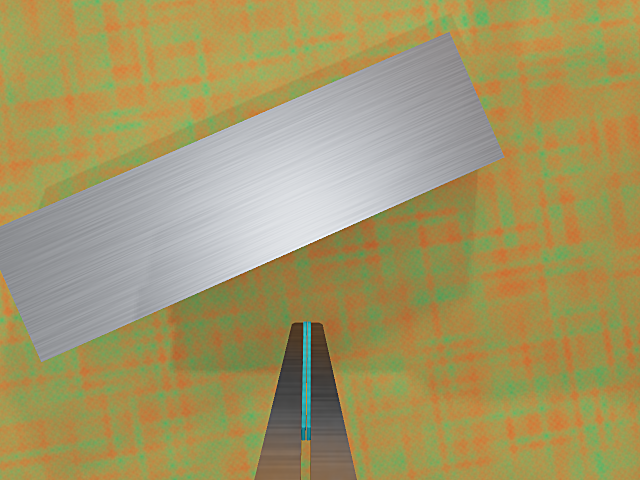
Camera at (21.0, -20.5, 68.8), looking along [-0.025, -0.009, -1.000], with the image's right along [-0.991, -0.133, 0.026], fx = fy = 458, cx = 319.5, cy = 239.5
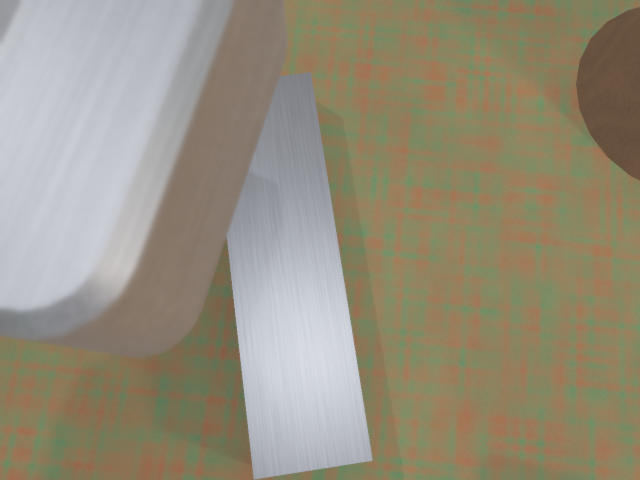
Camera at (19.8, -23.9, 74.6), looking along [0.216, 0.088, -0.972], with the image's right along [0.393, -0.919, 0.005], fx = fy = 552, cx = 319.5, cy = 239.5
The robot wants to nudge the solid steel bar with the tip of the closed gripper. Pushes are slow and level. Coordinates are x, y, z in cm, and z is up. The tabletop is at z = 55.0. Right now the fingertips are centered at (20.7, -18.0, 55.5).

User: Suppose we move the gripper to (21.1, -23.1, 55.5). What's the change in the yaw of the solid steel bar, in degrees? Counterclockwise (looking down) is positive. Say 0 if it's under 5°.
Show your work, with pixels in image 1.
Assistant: The push goes from (307, 327) to (319, 152).
In image 1, it goes mostly up.
The center of mass is at (252, 198).
The push's line passes right of the center of mass.
Pushing up, right of the center of mass, turns it counterclockwise.
Answer: 21
